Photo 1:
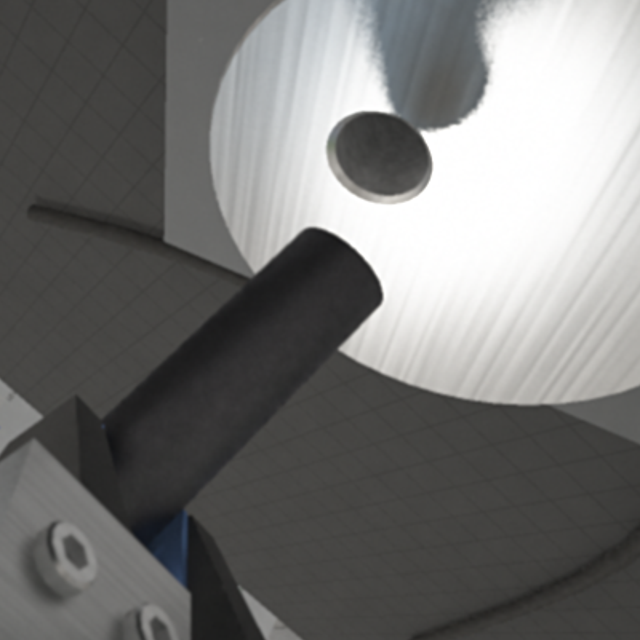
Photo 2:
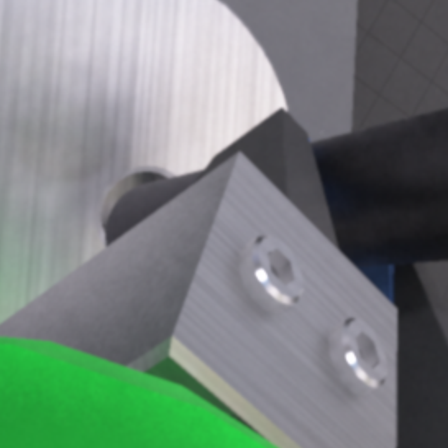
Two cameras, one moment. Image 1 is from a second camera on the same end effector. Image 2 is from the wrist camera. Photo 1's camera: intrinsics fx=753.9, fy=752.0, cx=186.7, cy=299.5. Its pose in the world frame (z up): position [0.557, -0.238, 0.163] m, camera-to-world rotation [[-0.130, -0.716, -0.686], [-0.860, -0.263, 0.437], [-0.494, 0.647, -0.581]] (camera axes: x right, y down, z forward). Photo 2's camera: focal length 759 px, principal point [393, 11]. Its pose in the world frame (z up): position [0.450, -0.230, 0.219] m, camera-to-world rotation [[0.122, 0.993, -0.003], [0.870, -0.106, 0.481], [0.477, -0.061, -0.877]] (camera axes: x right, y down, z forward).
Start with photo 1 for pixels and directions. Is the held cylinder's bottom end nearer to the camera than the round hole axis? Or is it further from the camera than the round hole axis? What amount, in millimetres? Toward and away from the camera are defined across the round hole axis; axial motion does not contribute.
Further, 0.5 mm
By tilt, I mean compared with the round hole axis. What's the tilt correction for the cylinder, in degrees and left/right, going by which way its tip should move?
12° left
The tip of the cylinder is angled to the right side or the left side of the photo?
It is angled to the right side.
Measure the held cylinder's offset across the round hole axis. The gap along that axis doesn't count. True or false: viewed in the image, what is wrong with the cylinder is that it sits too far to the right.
True
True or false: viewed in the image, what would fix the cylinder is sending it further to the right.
False
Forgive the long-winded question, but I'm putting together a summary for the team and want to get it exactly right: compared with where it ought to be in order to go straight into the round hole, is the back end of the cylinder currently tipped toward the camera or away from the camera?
Away
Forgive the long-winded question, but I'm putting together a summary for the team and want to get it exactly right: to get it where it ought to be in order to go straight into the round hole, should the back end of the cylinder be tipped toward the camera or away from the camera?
Toward
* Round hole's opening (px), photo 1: [378, 160]
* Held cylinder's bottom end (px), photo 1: [339, 269]
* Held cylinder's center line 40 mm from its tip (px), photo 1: [143, 462]
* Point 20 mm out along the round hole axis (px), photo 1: [332, 230]
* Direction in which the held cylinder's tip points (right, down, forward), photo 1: [0.70, -0.65, 0.28]
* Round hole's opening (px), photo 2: [144, 213]
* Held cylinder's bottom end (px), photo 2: [151, 231]
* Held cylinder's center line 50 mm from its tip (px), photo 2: [342, 200]
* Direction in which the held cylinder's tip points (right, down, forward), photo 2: [-0.69, 0.27, 0.67]
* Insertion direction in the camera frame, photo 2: [-0.48, 0.06, 0.88]
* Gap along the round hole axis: 25.6 mm
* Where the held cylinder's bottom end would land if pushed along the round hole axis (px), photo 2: [125, 206]
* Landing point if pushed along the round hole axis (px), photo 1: [397, 173]
